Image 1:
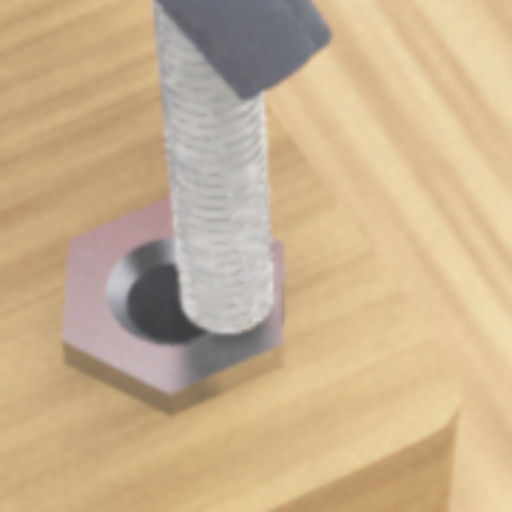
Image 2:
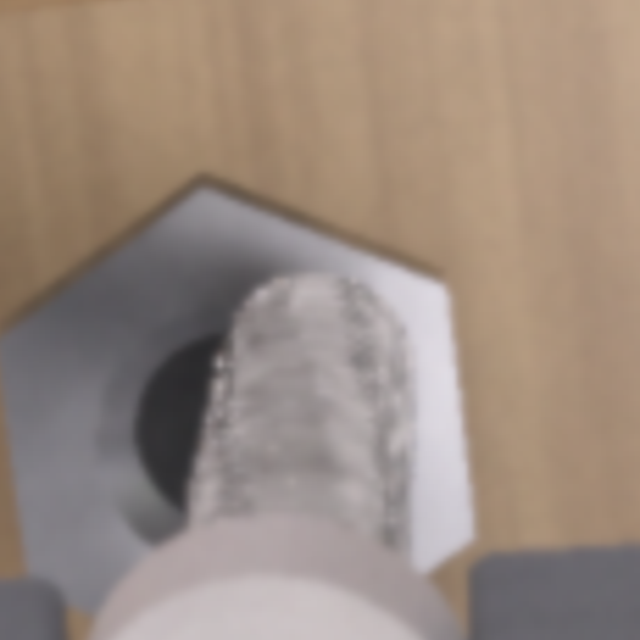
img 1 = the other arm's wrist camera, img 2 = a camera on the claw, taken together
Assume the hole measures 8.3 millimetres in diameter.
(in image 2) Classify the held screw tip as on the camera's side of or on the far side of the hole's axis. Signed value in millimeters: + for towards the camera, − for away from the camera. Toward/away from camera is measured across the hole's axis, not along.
+3.3

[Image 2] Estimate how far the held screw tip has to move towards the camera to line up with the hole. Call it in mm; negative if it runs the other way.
-3.3

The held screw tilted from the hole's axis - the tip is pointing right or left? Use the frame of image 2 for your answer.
Right

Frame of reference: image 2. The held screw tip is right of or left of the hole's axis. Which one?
Right

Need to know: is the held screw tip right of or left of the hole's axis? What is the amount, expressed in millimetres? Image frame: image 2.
3.5 mm right
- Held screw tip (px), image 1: (227, 298)
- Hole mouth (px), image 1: (174, 291)
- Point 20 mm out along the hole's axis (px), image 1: (167, 133)
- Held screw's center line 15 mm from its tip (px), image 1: (218, 174)
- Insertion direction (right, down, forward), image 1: [0.00, 0.49, 0.87]
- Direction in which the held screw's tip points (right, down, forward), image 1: [0.04, 0.53, 0.84]
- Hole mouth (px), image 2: (235, 440)
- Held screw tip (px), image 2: (317, 363)
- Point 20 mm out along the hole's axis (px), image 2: (242, 591)
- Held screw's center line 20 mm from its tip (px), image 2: (299, 514)
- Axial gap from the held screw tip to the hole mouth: 1.2 mm
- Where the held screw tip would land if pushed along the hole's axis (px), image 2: (316, 355)
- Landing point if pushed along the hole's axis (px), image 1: (228, 307)

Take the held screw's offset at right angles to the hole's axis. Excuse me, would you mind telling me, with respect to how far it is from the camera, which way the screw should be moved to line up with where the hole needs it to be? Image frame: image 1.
Farther from the camera

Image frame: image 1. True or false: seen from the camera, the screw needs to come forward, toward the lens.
False
